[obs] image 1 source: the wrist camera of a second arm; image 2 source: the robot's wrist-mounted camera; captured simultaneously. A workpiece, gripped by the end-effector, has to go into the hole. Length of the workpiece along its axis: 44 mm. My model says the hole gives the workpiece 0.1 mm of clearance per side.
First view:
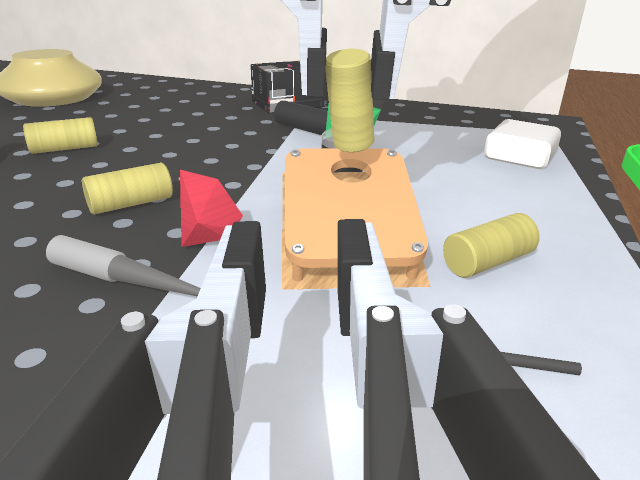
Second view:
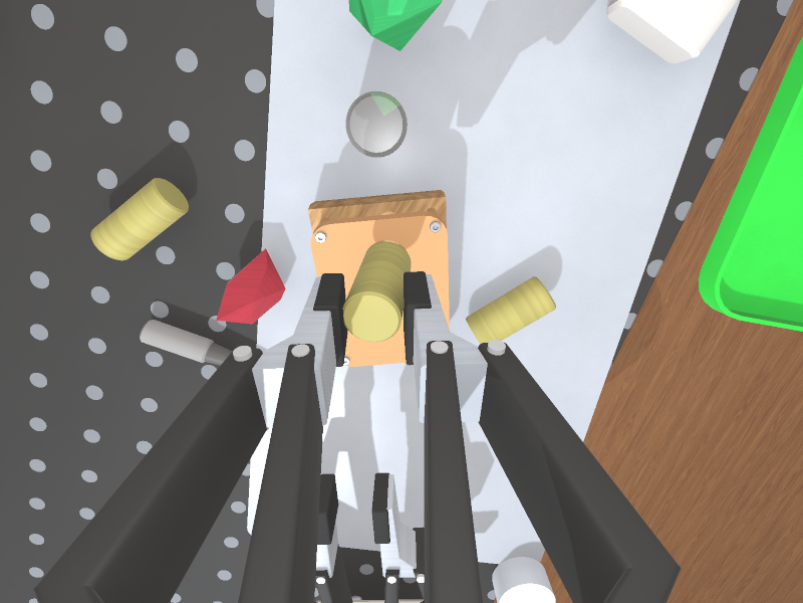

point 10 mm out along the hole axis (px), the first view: (352, 153)
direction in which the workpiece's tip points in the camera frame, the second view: [0.11, -0.49, 0.87]

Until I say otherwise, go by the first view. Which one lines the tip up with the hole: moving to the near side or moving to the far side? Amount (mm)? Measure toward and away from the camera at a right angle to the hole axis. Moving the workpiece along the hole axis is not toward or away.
near side, 6 mm

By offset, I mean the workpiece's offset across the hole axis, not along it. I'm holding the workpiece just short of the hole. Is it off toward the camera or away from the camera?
It's off away from the camera.
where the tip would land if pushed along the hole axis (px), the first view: (352, 164)
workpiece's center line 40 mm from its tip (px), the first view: (347, 64)
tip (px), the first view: (353, 142)
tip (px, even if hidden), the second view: (387, 262)
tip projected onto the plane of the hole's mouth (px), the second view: (387, 249)

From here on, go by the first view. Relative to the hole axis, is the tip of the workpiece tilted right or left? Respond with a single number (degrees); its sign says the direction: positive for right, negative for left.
8

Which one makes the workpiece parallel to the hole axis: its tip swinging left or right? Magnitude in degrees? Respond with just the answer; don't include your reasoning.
left, 8 deg

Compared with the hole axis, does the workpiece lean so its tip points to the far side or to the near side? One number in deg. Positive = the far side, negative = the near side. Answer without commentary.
-1
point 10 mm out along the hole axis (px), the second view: (386, 270)
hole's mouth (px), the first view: (351, 170)
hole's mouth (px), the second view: (386, 260)
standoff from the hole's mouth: 13 mm
